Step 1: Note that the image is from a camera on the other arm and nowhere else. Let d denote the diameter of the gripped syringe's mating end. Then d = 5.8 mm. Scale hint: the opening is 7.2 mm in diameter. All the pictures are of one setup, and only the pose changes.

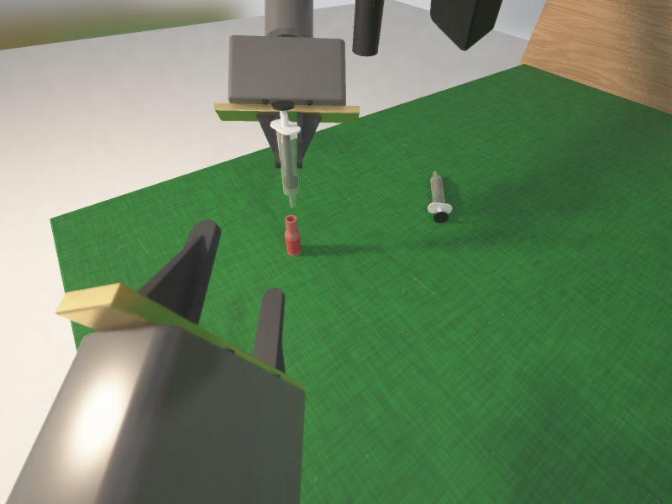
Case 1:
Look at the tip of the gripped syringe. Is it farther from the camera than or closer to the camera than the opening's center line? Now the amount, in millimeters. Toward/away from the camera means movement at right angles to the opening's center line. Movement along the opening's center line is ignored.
farther, 3 mm

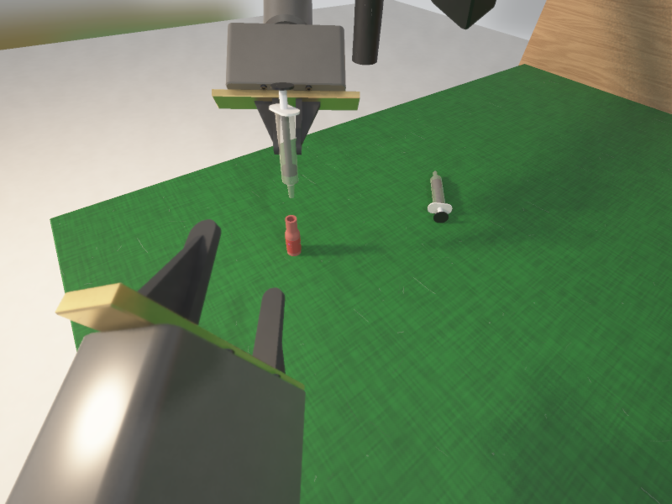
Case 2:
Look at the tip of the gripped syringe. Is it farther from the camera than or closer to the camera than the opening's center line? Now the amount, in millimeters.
farther, 3 mm

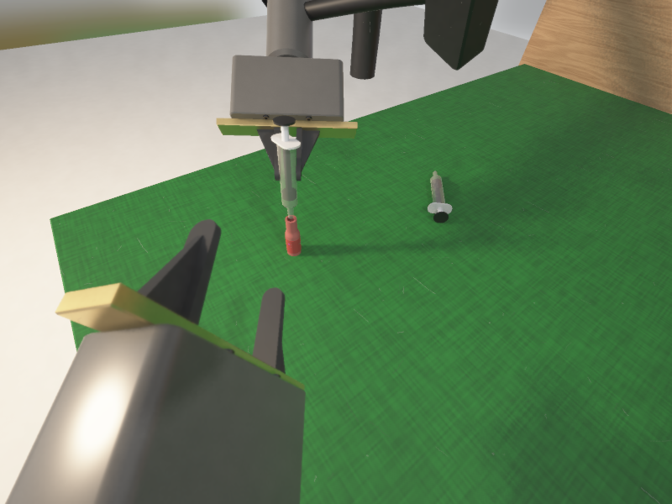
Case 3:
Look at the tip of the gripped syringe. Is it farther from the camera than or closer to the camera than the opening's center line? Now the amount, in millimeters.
0 mm

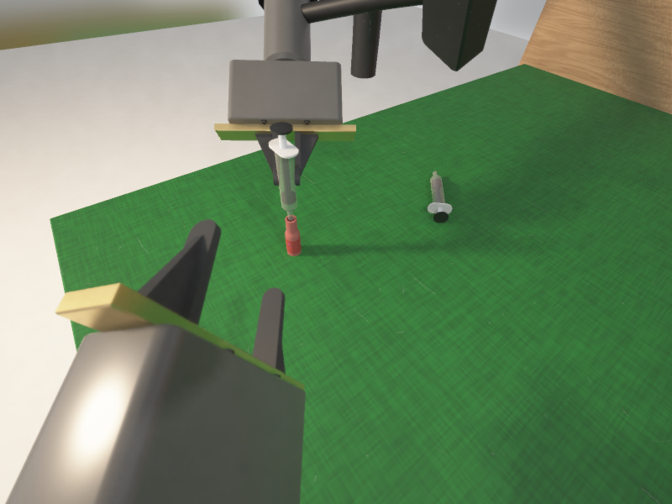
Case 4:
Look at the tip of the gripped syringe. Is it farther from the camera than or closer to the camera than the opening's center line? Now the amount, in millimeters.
0 mm
